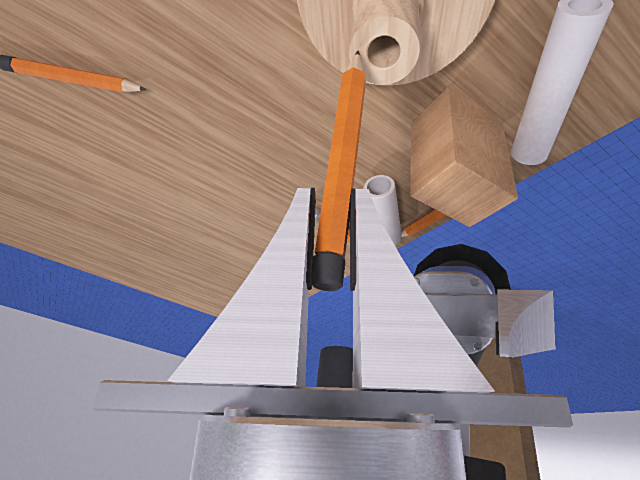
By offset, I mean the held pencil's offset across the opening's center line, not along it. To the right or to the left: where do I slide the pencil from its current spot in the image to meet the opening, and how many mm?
To the right, 9.5 mm
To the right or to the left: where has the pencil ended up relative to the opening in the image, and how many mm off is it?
To the left, 9.5 mm
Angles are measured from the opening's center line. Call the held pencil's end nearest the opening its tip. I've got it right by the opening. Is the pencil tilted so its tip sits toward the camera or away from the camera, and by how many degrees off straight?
Tip toward the camera, 10°
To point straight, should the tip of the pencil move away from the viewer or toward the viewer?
away
